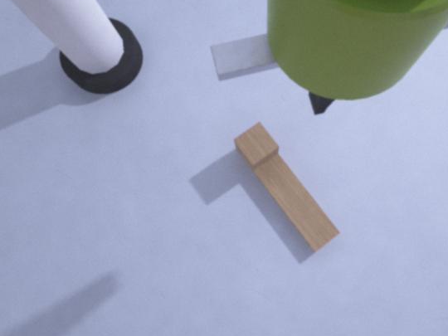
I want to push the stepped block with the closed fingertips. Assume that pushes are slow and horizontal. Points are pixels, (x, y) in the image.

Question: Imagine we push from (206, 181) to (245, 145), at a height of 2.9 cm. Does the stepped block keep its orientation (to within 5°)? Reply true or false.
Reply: false
